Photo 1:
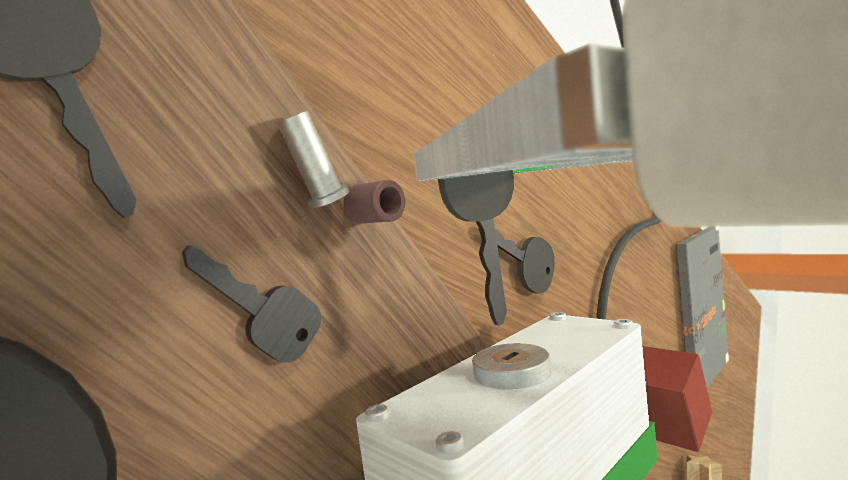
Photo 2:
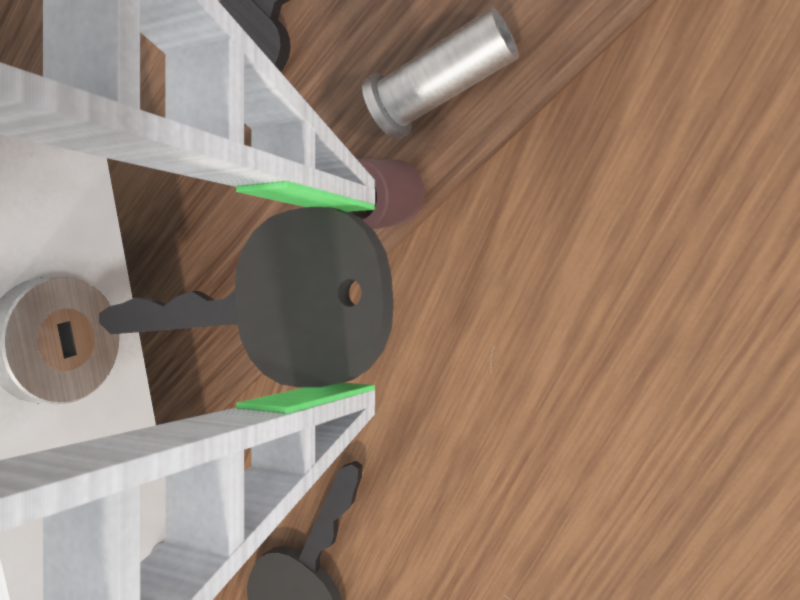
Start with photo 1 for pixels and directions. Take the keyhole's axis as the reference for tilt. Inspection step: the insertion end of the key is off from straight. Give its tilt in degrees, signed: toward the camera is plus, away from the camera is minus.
-2°

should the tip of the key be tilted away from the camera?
no

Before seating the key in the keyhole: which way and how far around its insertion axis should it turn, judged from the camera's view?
counterclockwise 11°

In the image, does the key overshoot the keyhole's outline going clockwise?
Yes.

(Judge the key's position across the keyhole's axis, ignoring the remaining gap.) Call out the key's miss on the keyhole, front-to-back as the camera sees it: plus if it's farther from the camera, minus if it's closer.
-3 mm

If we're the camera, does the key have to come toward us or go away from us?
away from us

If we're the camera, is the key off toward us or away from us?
toward us

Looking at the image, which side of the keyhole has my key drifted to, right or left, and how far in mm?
Left, 2 mm

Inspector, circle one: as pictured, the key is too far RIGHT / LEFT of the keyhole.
Left

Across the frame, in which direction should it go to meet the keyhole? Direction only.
right

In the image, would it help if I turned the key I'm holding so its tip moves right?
No
